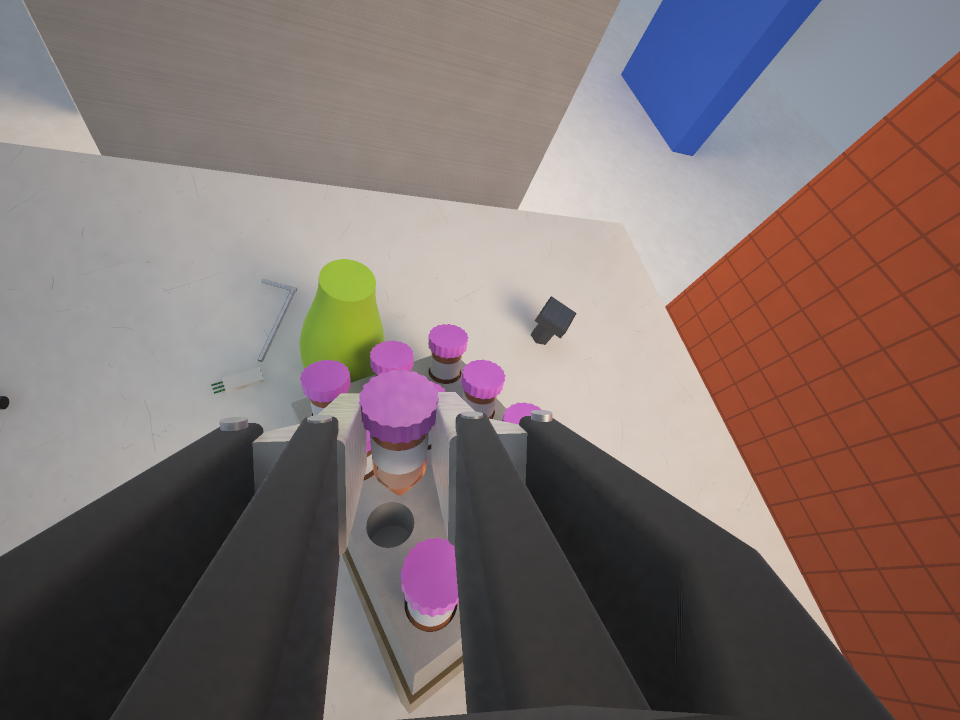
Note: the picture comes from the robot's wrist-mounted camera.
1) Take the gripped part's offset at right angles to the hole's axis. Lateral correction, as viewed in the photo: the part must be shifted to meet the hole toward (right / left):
Left
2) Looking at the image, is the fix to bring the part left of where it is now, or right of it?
The fix is to bring it left.
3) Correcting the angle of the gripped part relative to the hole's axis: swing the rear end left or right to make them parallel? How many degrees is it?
0°
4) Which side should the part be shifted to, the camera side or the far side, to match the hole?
The far side, 3 mm.
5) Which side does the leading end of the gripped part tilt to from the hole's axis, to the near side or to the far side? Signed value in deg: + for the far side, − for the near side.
0
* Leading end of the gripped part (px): (400, 490)
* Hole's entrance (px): (390, 523)
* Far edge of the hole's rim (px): (390, 502)
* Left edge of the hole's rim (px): (366, 526)
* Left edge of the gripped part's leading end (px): (393, 490)
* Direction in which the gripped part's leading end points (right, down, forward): [-0.12, 0.74, 0.66]
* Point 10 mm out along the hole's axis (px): (390, 511)
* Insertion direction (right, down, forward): [-0.12, 0.74, 0.66]
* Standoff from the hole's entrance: 30 mm
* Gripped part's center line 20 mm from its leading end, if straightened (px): (399, 456)
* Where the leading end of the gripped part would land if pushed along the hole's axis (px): (400, 530)
